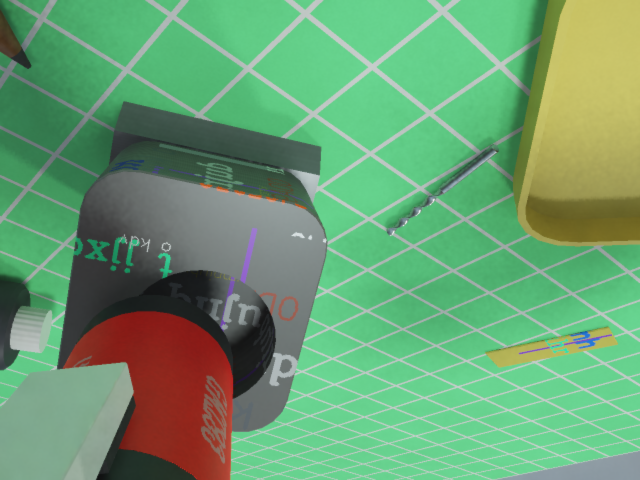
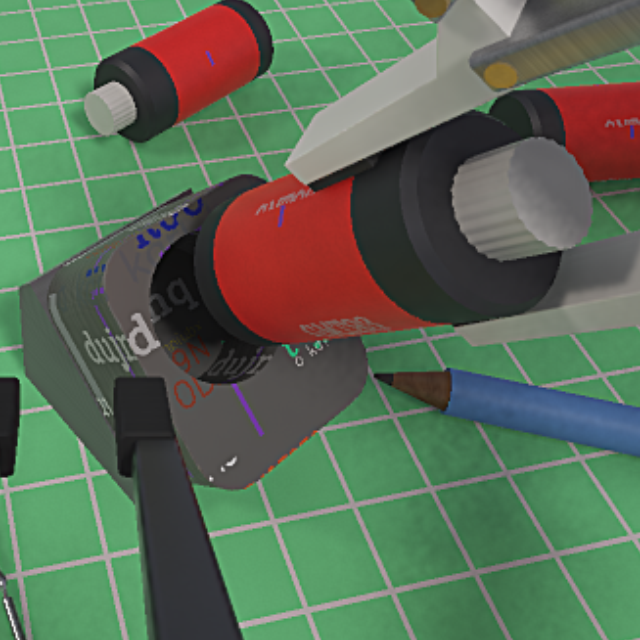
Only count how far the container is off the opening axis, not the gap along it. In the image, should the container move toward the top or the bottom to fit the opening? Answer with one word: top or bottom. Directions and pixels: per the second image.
bottom
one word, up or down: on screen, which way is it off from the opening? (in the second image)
up
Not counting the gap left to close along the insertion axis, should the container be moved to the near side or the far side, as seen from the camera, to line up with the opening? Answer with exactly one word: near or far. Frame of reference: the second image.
near
